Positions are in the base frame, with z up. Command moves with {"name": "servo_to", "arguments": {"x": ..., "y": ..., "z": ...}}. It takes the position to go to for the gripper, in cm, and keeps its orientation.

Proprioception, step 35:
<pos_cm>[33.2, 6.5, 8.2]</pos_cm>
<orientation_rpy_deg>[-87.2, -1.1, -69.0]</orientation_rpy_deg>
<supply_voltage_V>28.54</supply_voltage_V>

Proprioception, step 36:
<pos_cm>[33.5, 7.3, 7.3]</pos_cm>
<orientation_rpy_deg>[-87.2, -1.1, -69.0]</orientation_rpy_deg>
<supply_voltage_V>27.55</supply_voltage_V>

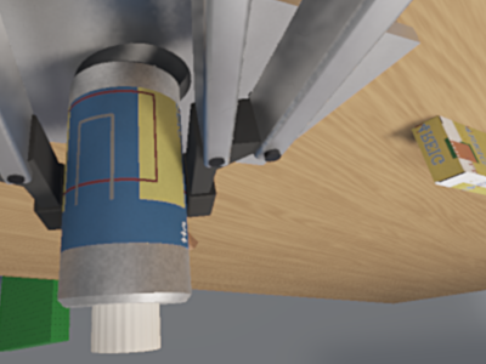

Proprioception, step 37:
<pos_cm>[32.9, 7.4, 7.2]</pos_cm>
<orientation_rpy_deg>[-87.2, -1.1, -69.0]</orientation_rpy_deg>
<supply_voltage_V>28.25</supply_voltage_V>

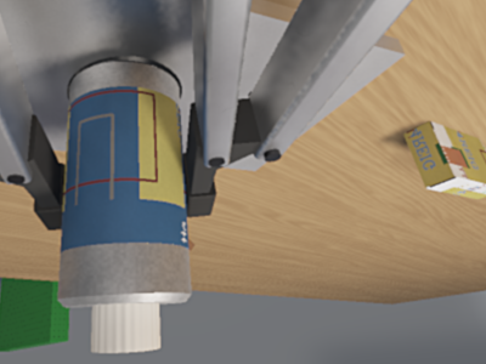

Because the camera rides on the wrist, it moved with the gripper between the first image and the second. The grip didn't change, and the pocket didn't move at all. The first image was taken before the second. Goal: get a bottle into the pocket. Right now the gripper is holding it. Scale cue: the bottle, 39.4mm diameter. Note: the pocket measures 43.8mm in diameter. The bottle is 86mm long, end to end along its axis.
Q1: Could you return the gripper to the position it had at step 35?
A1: {"name": "servo_to", "arguments": {"x": 33.2, "y": 6.5, "z": 8.2}}
